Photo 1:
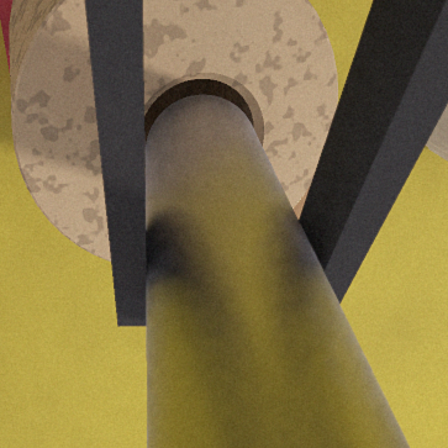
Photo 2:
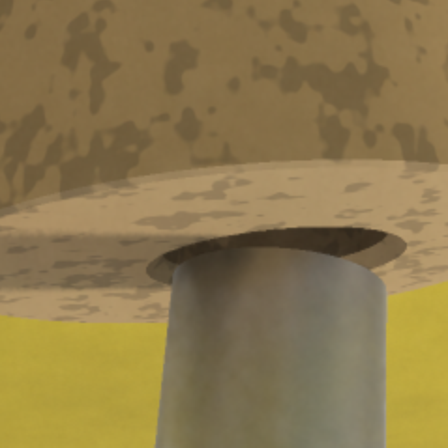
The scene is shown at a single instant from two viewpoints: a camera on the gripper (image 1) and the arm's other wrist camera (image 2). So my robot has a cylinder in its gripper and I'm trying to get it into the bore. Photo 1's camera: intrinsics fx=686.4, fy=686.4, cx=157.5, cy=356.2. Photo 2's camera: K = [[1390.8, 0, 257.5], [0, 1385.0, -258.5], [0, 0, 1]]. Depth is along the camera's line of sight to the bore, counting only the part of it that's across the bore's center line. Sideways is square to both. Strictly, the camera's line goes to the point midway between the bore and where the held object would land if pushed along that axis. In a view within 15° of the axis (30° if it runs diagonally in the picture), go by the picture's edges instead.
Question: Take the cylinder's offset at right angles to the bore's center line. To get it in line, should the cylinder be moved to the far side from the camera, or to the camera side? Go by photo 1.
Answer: To the camera side, 1.1 mm.

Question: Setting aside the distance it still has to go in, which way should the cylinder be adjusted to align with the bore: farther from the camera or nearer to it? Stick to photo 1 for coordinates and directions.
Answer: Nearer

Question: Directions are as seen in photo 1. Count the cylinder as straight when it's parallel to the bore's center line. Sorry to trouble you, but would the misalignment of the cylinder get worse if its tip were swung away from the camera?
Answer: Yes

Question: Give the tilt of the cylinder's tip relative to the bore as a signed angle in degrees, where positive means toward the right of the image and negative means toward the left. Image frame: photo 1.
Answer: +4°
